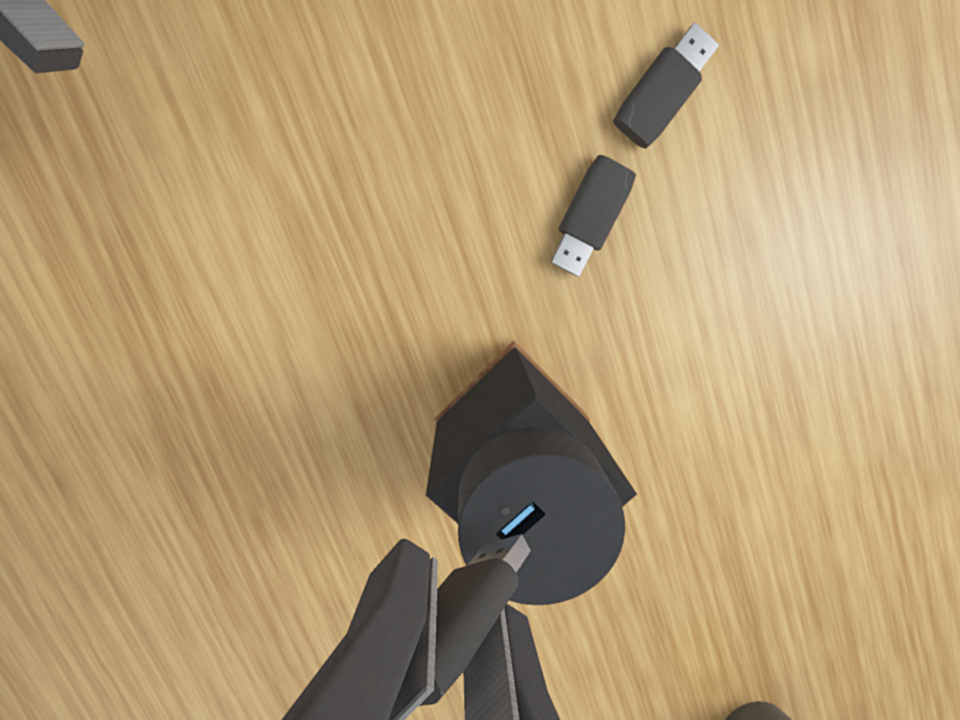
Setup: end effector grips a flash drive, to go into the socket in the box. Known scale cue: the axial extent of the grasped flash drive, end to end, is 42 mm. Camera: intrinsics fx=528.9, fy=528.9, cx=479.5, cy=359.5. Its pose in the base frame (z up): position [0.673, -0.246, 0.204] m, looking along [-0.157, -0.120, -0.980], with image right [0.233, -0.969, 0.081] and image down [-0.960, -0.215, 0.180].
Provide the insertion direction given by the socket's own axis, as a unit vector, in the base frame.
[0.06, -0.04, -1.00]

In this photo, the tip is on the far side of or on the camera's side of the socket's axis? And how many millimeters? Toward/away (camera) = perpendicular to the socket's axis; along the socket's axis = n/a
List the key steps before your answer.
Tip at (506, 547), socket at (520, 524)
Gap along the axis ≈ 5.0 mm
Pushed straight in, it lands at (505, 536)
Its miss has a component of 9.3 px away from the camera
Scale that way ≈ 3.66 px/mm
Offset = 9.3 / 3.66 = 2.5 mm
Final answer: 2.5 mm to the far side

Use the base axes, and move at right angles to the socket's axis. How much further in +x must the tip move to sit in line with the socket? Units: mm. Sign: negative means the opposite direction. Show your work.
Move right ≈ 4.3 mm, along [0.38, -0.92, 0.06]
Move away from the camera ≈ -2.5 mm, along [-0.92, -0.39, -0.04]
x: 4.3 × 0.38 + -2.5 × -0.92 = 3.9 mm
Final answer: 3.9

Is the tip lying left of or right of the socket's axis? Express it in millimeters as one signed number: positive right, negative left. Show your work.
Tip at (506, 547), socket at (520, 524)
Gap along the axis ≈ 5.0 mm
Pushed straight in, it lands at (505, 536)
Its miss has a component of 17.4 px left
Scale that way ≈ 4.08 px/mm
Offset = 17.4 / 4.08 = 4.3 mm
Final answer: -4.3

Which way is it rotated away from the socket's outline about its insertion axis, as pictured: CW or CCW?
CW

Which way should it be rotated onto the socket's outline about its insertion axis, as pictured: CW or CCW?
CCW

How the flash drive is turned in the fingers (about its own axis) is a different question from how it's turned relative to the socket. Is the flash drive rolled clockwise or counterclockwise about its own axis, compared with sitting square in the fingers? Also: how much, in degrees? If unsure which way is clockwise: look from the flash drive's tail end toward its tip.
14 degrees clockwise

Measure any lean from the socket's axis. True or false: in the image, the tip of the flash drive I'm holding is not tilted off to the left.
True

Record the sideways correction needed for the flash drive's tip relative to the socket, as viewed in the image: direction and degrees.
Left, 29°

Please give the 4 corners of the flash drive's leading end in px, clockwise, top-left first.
(482, 545), (522, 533), (531, 550), (491, 561)

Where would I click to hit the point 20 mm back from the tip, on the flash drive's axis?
(466, 602)

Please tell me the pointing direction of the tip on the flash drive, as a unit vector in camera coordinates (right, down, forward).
[0.45, -0.25, 0.85]

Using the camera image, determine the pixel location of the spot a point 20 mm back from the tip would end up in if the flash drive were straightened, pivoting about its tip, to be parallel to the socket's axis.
(514, 605)

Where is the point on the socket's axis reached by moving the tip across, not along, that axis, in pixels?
(522, 535)
